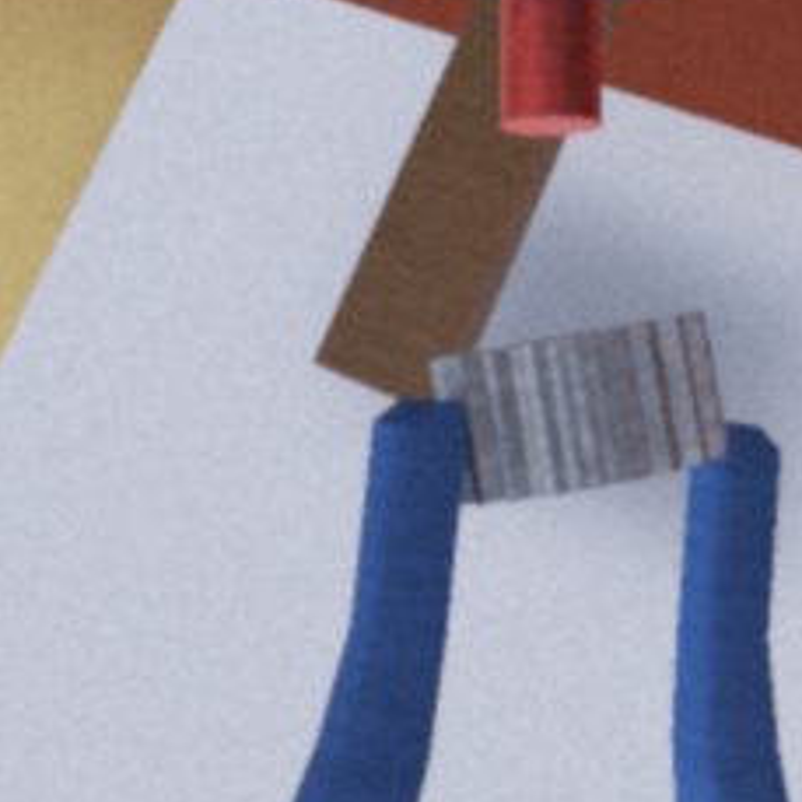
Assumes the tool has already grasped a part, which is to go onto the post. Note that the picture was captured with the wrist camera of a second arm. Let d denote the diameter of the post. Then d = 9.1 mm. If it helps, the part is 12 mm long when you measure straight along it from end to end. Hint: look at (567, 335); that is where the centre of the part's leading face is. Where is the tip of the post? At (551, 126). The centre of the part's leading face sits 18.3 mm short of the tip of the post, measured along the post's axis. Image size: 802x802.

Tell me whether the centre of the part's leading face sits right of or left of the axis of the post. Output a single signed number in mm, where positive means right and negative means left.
1.3
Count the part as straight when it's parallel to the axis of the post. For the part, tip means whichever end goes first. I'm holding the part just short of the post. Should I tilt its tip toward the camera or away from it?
Away from the camera.
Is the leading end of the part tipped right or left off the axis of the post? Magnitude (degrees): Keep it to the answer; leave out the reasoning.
Left, 10 degrees
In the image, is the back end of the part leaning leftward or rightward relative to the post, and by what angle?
Rightward, 10°
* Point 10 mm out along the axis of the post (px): (552, 238)
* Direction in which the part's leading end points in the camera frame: [-0.18, -0.97, 0.19]
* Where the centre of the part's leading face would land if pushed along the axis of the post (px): (566, 129)
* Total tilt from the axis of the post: 11 degrees
